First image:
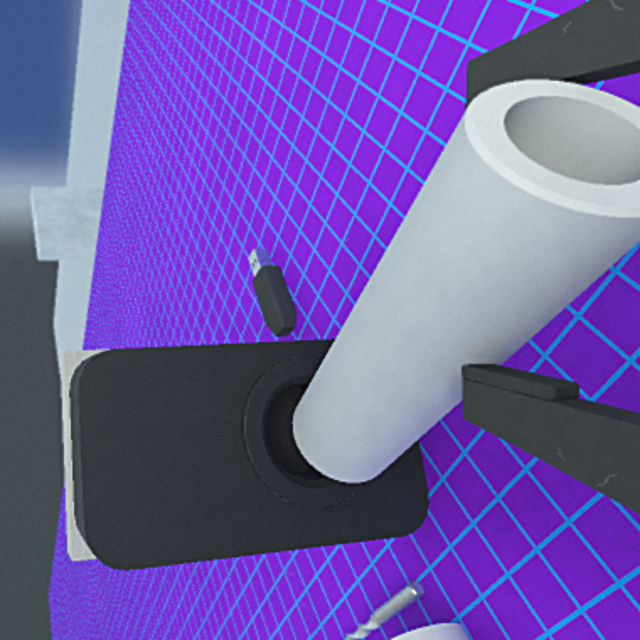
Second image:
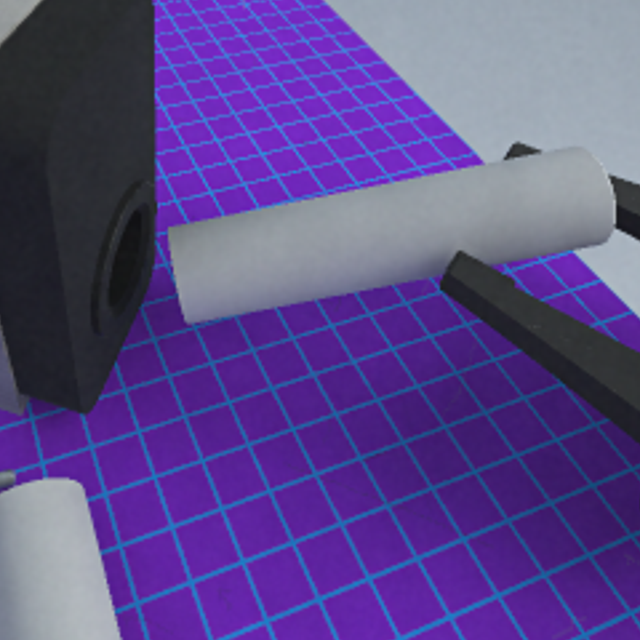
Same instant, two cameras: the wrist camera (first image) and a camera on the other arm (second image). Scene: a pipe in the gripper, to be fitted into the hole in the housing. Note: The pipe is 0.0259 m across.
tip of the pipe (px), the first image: (341, 433)
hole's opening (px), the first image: (311, 430)
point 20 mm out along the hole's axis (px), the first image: (352, 435)
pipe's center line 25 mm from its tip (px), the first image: (370, 396)
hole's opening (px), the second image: (130, 260)
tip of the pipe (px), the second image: (177, 275)
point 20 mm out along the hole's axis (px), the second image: (202, 279)
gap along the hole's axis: 13 mm
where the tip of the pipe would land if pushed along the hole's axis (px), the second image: (130, 262)
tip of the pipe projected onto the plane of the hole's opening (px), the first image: (314, 430)
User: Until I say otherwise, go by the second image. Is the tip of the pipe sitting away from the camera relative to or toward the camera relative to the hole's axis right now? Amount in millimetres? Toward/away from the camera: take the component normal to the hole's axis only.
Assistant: 1 mm away
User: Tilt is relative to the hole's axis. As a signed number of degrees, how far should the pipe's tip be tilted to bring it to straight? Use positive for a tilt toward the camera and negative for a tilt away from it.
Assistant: -6°
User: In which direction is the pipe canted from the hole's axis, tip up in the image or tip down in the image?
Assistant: down
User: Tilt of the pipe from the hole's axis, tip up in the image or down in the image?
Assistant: down
